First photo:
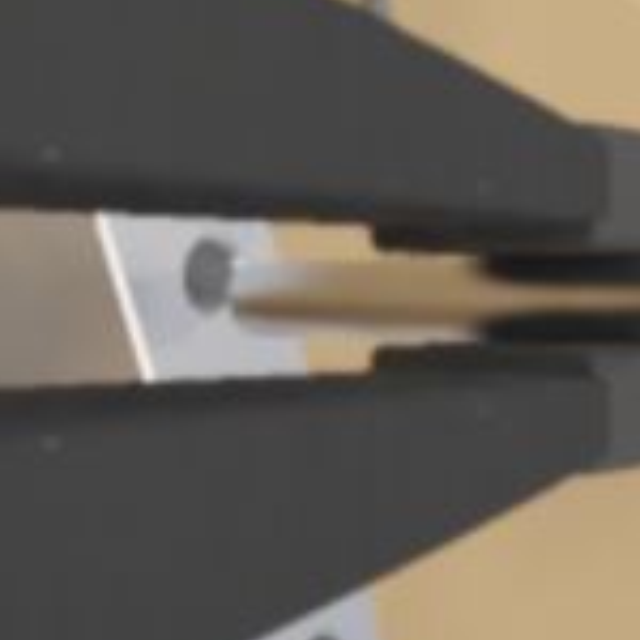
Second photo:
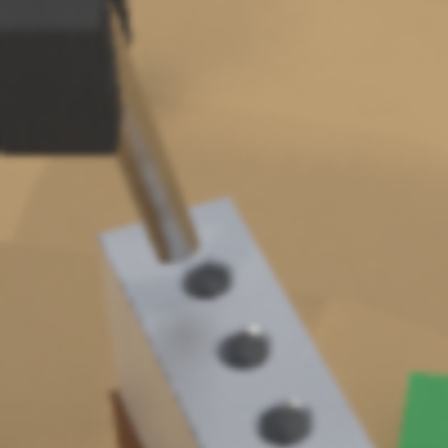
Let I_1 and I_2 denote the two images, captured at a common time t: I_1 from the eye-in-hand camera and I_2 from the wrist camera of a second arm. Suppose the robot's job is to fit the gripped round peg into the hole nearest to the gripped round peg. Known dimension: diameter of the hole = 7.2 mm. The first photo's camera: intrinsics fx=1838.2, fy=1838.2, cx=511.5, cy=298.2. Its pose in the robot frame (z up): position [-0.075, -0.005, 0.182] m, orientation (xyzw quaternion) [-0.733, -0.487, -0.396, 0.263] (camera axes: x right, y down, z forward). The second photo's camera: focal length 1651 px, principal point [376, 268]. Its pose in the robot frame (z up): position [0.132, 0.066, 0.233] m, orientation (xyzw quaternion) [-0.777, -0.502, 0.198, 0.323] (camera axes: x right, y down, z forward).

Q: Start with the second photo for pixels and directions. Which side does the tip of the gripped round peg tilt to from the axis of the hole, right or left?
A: Right

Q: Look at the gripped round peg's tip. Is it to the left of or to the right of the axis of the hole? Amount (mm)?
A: Left, 3.7 mm

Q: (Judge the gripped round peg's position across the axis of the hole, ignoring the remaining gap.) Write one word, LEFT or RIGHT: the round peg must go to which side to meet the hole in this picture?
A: RIGHT

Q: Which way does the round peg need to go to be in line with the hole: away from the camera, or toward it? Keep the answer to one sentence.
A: It needs to go away from the camera.

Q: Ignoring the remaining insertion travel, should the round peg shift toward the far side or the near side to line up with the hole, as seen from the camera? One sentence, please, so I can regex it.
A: It should shift toward the far side.
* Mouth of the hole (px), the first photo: [214, 276]
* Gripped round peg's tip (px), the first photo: [257, 298]
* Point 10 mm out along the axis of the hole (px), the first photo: [295, 275]
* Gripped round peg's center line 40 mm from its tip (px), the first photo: [582, 298]
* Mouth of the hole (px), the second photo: [206, 278]
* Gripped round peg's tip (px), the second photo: [177, 247]
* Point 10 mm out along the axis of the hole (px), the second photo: [202, 228]
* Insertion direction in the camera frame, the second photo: [-0.02, 0.70, 0.71]
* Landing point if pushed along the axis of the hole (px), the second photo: [181, 290]
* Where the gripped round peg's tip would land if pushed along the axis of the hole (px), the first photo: [188, 298]

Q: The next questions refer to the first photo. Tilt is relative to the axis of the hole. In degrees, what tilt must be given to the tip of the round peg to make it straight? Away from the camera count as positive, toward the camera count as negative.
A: -12°

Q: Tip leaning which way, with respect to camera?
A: Away from the camera.
